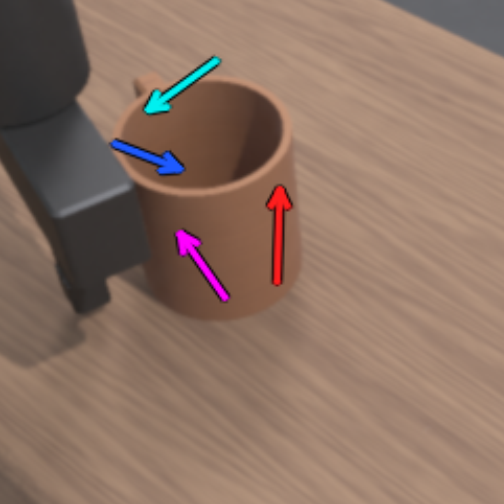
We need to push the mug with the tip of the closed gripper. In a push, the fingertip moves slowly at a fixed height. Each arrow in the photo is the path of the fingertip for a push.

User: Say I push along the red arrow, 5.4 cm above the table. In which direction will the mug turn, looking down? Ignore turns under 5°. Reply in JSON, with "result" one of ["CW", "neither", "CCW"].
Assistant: {"result": "CCW"}
